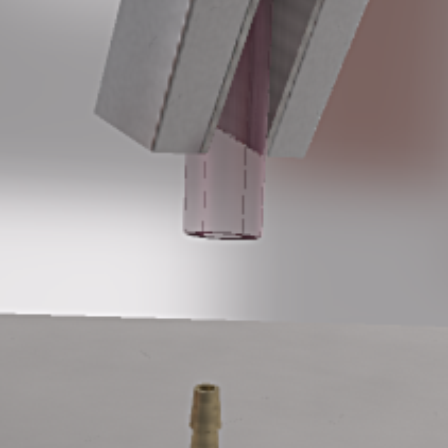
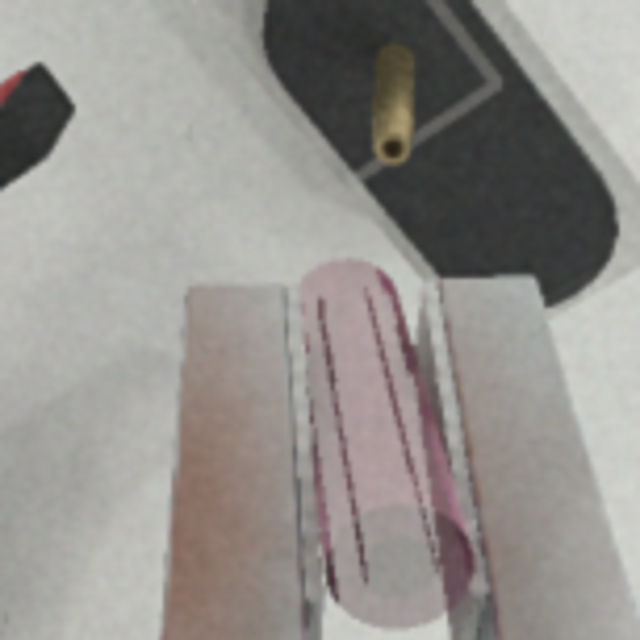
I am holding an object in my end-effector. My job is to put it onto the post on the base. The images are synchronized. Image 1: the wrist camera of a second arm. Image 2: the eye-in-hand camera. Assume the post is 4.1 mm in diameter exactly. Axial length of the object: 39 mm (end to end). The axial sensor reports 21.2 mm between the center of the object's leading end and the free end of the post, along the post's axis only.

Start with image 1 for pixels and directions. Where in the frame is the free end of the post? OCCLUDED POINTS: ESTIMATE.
[206, 388]
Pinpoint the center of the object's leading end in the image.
[222, 235]
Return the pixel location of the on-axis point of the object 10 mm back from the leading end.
[226, 146]
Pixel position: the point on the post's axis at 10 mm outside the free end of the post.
[209, 312]
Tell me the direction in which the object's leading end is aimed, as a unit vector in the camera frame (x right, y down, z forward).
[-0.07, 0.97, 0.23]
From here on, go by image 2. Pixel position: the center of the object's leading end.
[344, 307]
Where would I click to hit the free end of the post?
[392, 148]
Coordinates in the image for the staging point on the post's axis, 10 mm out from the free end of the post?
[391, 195]
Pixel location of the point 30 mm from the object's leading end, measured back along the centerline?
[384, 493]
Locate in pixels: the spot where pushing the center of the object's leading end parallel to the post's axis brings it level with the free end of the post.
[352, 195]
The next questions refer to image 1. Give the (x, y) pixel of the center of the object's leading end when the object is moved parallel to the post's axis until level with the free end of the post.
[215, 407]
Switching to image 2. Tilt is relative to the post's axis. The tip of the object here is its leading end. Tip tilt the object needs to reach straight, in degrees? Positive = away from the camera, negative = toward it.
-6°
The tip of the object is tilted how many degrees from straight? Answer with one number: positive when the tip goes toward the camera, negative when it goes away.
-6°
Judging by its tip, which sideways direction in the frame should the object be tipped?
Right
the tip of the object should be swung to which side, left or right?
right
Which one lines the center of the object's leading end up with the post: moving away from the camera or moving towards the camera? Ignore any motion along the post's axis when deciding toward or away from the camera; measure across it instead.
Towards
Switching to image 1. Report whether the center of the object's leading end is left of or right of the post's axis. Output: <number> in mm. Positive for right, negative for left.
+1.2
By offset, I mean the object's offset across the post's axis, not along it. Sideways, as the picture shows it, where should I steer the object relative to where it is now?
Further left
